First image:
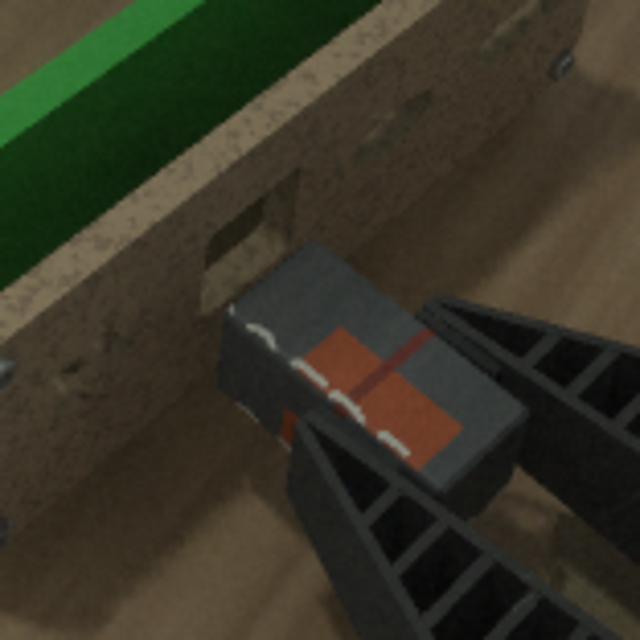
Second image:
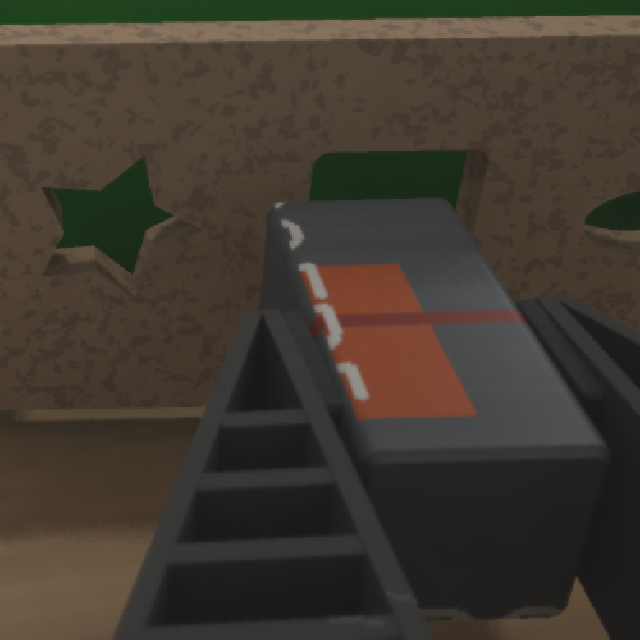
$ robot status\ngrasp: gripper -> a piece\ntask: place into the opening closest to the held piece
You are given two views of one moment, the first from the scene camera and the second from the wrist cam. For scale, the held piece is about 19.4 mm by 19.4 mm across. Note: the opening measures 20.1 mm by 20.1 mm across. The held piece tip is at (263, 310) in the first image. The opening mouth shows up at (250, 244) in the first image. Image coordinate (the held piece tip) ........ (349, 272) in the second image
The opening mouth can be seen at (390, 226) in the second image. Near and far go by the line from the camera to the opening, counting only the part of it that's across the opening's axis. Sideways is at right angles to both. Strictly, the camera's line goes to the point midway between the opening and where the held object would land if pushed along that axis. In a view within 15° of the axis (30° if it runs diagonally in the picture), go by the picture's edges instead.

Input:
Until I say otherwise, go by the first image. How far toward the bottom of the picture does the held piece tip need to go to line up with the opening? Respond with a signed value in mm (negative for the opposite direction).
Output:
-6.3

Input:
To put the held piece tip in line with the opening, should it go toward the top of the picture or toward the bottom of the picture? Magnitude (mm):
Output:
6.3 mm up

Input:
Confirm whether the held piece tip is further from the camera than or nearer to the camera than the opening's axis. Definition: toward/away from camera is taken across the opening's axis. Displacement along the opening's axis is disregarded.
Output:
nearer

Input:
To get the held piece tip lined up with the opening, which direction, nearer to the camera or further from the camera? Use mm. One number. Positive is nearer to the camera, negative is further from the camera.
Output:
-3.8

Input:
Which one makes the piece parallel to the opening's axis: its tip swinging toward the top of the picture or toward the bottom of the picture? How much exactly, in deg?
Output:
1° down
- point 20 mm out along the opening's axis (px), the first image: (353, 325)
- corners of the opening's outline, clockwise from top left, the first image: (207, 238), (302, 163), (289, 248), (198, 323)
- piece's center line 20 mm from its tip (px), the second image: (401, 388)
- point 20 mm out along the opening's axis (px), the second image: (448, 327)
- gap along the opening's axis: 9.4 mm
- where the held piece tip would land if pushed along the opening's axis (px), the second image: (327, 228)
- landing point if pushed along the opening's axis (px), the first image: (215, 272)
